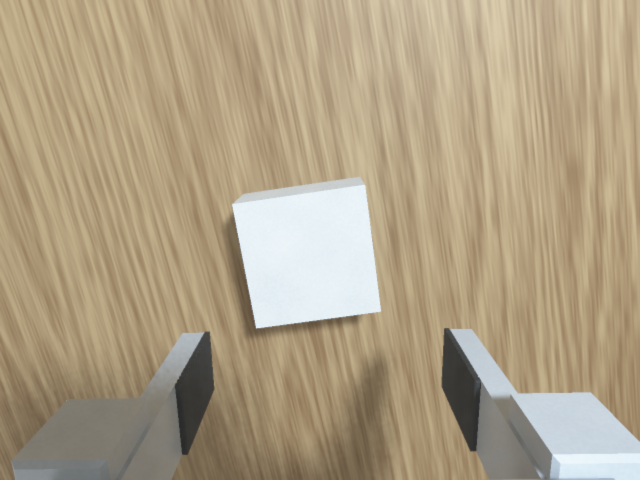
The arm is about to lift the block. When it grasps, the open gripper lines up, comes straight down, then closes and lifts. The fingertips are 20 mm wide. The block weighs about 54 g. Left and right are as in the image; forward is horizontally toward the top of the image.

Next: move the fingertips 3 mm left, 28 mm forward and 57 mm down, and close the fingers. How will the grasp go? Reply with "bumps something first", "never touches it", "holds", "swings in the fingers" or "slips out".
holds
